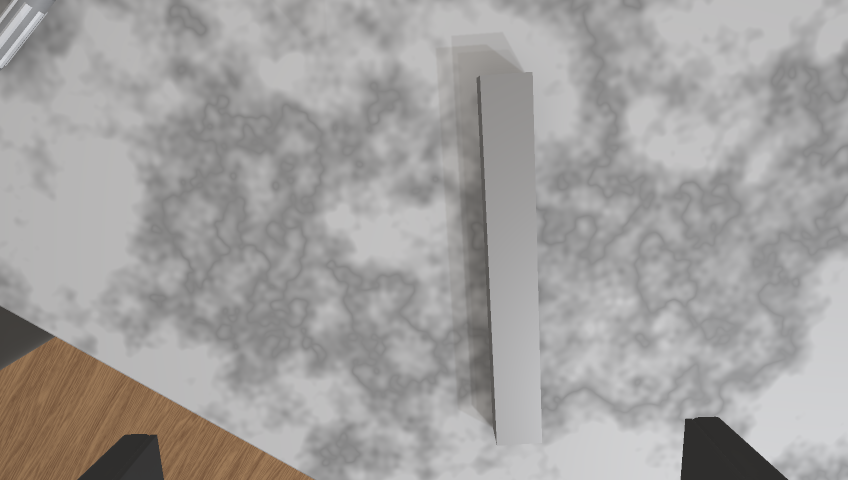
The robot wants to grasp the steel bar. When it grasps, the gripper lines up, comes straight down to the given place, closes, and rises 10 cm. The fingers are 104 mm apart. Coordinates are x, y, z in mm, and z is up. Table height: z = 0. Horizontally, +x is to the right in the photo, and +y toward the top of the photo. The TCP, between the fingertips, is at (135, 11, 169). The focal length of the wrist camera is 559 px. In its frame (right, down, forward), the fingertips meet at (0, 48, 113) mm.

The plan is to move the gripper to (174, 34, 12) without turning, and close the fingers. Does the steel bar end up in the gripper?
Yes

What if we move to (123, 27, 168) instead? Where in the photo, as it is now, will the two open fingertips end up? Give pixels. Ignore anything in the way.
(98, 413) and (627, 397)

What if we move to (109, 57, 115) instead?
(140, 215) and (515, 203)
